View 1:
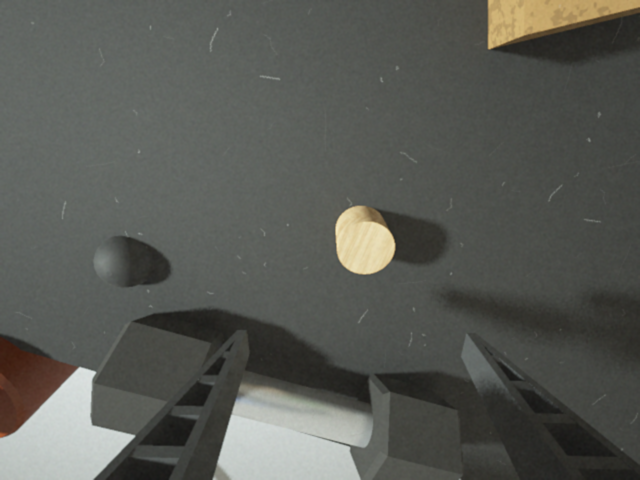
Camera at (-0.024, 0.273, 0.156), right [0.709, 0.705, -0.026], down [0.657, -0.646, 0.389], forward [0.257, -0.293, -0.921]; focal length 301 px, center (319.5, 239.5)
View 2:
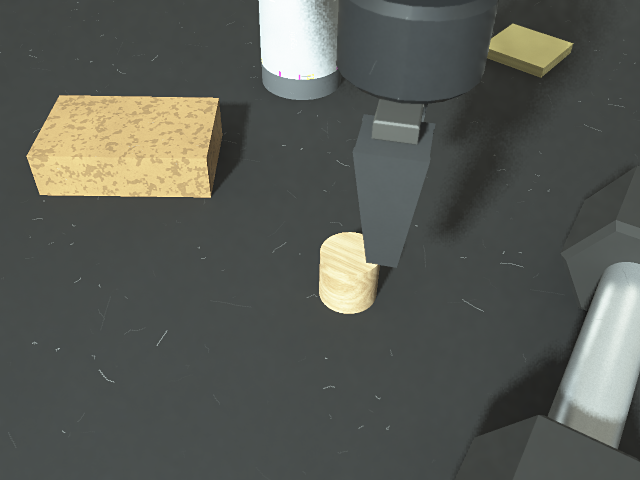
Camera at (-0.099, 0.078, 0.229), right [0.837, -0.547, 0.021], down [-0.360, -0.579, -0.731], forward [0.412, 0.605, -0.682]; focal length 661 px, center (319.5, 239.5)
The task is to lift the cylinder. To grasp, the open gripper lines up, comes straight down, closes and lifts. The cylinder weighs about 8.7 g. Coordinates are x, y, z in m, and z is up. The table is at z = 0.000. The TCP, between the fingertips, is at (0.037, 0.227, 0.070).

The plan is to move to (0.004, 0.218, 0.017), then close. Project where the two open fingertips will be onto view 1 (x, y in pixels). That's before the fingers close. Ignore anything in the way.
(213, 239) and (366, 240)

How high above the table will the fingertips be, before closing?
0.017 m

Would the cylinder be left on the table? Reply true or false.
true

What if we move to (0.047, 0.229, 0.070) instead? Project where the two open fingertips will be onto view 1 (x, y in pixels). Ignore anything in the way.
(272, 352) and (485, 356)

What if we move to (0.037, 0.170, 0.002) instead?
(217, 314) and (340, 316)

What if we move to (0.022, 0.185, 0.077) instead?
(140, 391) and (349, 395)

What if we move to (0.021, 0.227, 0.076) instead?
(207, 326) and (442, 329)

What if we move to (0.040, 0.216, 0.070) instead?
(234, 361) and (442, 365)

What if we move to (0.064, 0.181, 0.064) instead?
(232, 423) and (405, 427)

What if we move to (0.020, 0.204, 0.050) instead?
(195, 316) and (375, 318)

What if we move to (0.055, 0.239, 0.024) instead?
(313, 283) and (467, 285)
